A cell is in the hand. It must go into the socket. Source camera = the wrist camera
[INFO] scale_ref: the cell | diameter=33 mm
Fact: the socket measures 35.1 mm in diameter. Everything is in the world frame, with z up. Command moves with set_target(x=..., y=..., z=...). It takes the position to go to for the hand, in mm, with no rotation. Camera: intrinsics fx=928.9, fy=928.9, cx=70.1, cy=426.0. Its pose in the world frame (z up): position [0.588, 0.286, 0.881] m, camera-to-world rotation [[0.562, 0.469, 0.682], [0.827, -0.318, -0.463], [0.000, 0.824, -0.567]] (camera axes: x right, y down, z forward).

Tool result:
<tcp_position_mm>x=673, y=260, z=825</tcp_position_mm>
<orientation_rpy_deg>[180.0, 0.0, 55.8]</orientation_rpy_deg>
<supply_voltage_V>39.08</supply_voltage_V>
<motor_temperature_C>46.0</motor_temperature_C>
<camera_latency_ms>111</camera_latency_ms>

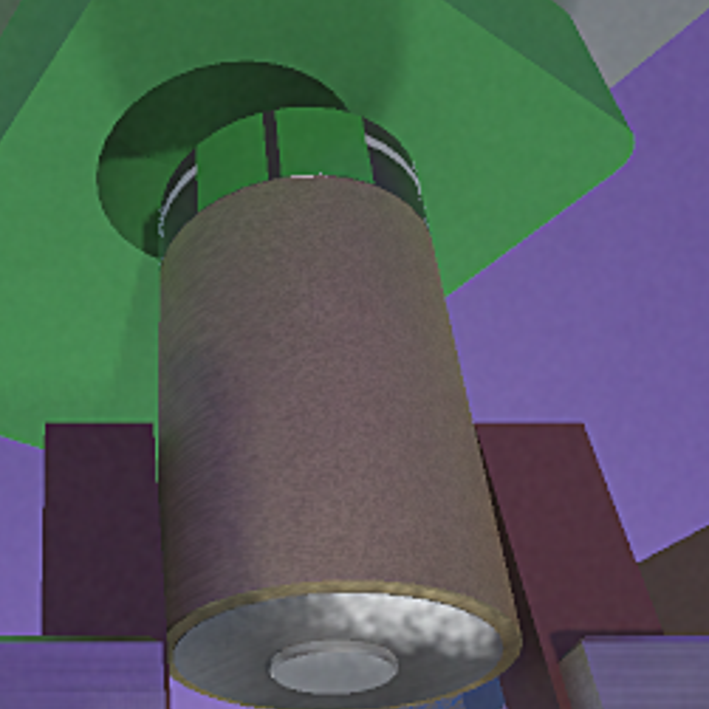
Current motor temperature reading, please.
46.0 C
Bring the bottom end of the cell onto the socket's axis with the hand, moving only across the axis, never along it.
set_target(x=669, y=254, z=825)
